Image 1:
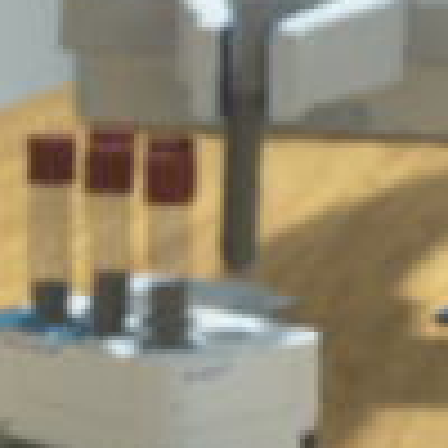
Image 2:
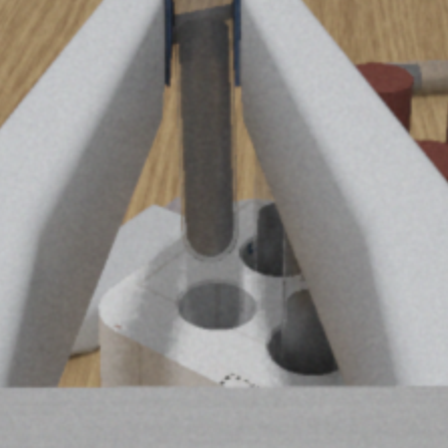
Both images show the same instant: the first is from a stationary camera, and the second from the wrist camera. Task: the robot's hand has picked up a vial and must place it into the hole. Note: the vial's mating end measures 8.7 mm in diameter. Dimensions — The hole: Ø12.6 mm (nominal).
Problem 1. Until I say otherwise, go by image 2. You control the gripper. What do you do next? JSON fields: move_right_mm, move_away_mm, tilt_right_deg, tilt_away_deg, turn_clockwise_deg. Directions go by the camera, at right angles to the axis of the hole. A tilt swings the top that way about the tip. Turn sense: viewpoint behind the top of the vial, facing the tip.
{"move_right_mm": 1.1, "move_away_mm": 4.0, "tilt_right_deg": 2, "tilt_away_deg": 0, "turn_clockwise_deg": 0}
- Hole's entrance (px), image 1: (227, 333)
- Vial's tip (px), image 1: (236, 275)
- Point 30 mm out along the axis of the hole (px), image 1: (230, 190)
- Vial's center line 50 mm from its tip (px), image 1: (248, 36)
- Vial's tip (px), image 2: (210, 257)
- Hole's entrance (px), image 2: (217, 303)
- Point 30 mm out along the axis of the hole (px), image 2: (218, 137)
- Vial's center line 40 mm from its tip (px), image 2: (203, 17)
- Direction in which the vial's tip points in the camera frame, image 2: [0.02, 0.94, 0.33]
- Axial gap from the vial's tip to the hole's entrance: 11.4 mm
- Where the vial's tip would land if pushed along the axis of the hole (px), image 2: (210, 319)
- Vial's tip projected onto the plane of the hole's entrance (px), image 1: (235, 329)
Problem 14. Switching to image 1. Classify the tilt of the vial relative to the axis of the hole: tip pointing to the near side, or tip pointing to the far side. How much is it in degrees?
Far side, 1°
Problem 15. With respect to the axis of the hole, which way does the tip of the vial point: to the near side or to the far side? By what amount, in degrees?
Far side, 1°
